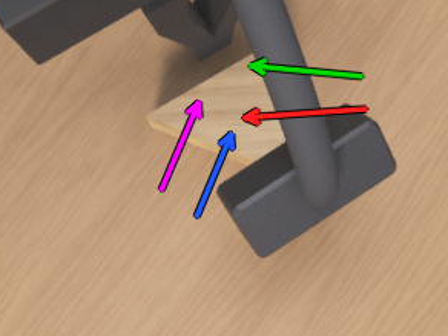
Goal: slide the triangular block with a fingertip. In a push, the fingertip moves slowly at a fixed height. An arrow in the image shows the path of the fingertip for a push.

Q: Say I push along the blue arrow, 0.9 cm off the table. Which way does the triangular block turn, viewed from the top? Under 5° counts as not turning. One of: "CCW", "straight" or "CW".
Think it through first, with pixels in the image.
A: The push goes from [196, 215] to [231, 134].
In the image, it goes mostly up.
The center of mass is at [238, 115].
The push's line passes through the center of mass.
Pushing up, through the center of mass, slides it with almost no turn.
Answer: straight
